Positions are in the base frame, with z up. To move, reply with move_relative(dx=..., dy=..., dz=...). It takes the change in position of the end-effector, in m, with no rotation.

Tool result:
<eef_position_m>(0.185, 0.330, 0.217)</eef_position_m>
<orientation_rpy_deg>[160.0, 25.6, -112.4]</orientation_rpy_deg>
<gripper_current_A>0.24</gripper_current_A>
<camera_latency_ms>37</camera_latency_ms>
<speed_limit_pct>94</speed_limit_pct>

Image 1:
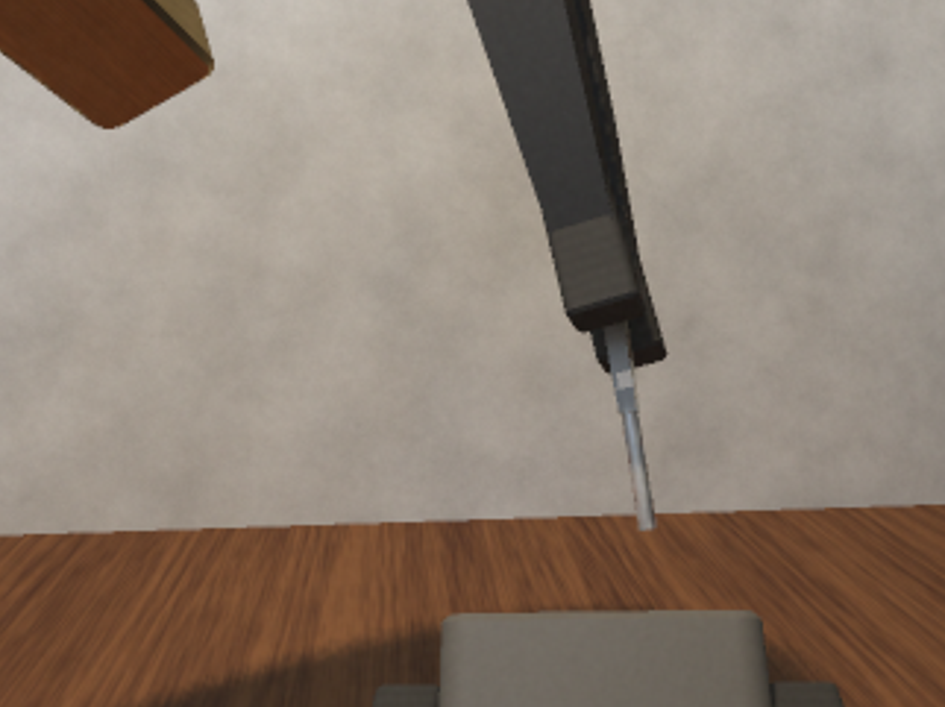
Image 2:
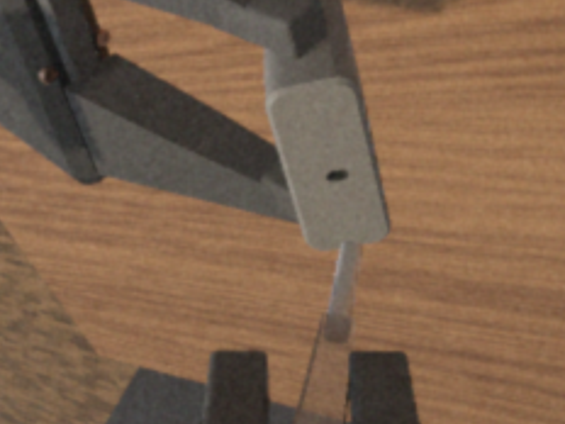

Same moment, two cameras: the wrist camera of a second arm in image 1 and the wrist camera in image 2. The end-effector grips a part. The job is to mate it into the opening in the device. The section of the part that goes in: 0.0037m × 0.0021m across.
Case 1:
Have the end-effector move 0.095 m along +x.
move_relative(dx=0.095, dy=0.000, dz=0.000)
